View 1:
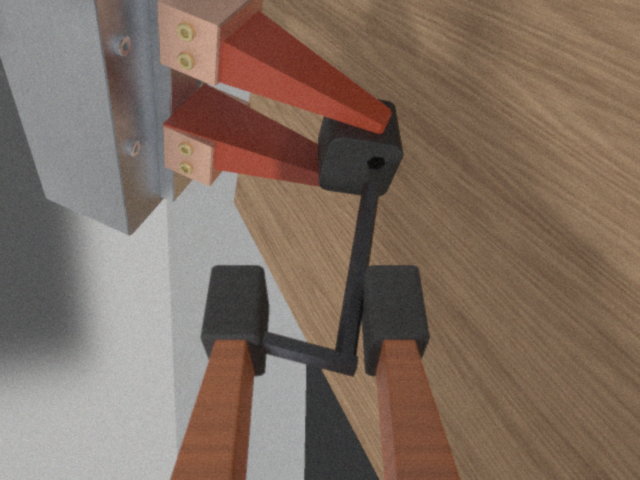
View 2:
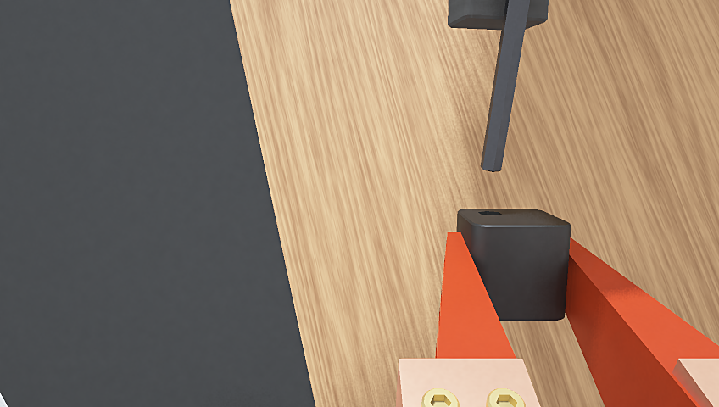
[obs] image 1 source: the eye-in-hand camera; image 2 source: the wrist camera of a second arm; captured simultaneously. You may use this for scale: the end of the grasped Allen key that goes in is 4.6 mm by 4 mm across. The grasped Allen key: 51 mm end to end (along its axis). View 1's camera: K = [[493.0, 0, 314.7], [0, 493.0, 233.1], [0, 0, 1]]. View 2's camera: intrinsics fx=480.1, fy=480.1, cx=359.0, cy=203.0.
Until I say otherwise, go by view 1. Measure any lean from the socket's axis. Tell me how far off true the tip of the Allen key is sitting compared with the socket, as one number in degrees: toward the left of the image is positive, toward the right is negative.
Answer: -11°
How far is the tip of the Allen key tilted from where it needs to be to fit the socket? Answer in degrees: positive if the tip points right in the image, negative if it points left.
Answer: +11°
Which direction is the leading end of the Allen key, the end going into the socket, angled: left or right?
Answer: right
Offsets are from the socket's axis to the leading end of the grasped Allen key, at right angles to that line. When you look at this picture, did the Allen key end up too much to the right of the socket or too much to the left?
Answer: left
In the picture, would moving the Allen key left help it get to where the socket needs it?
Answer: No
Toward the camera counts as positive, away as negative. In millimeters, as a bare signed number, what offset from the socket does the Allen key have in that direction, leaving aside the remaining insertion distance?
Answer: 1.8
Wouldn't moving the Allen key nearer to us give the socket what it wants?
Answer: No
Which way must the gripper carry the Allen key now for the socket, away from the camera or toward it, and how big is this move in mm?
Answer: Away from the camera, 1.8 mm.
